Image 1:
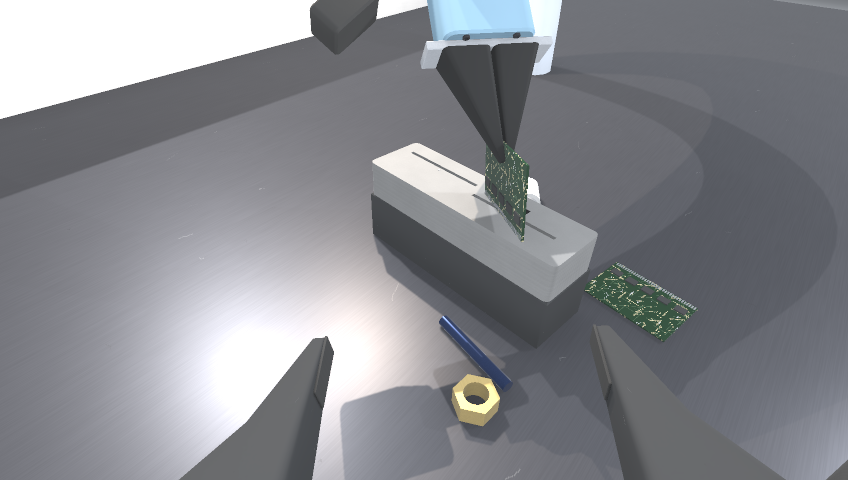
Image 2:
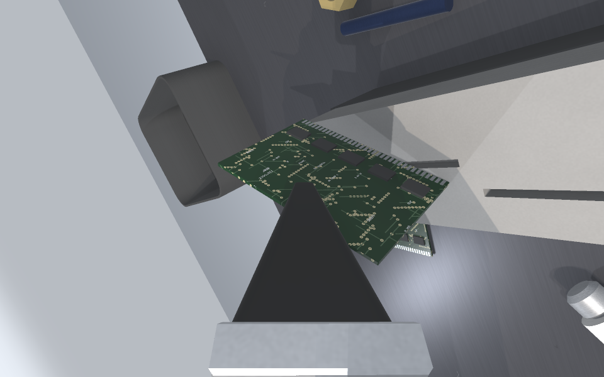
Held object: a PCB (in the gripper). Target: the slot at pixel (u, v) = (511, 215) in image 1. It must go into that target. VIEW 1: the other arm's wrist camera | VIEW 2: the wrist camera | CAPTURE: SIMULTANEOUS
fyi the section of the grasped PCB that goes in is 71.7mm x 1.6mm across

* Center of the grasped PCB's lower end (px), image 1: (502, 215)
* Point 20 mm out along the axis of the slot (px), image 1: (515, 191)
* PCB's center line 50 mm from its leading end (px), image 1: (505, 147)
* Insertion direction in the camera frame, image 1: [-0.02, 0.79, 0.61]
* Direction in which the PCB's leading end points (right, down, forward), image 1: [0.04, 0.85, 0.53]
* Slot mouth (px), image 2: (380, 166)
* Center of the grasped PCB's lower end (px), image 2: (368, 148)
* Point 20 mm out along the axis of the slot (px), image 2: (350, 185)
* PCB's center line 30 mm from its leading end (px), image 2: (325, 178)
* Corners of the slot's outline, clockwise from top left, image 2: (325, 166), (457, 159), (459, 167), (327, 171)
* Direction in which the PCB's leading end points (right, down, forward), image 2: [0.65, -0.45, 0.61]
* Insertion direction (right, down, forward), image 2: [0.73, -0.43, 0.53]
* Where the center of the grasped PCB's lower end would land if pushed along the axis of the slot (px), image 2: (374, 144)
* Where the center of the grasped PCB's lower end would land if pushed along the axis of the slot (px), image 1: (501, 220)

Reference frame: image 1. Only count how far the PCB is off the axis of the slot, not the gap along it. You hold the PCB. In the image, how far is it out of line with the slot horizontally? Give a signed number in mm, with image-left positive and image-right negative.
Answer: +6.2 mm

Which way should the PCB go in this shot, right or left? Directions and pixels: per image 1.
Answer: It should go right.

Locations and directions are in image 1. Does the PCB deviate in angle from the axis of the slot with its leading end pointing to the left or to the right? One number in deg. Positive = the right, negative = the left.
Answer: 5

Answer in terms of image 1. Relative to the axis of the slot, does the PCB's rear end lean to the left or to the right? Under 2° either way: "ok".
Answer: Left

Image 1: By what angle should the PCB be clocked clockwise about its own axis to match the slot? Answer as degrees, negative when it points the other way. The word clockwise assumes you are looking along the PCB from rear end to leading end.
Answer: -31

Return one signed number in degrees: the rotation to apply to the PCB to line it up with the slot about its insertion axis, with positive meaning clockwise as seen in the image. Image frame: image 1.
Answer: -31

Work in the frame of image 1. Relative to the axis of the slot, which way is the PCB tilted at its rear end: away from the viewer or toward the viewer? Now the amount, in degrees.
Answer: Away, 5°

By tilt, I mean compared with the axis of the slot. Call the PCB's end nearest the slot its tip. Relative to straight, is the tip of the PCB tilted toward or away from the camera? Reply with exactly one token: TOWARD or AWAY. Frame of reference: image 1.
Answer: TOWARD

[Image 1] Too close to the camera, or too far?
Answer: Too close.

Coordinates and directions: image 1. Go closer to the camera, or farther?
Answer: Farther.

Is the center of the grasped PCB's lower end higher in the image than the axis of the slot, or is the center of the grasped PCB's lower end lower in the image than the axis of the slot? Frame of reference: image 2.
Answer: Higher
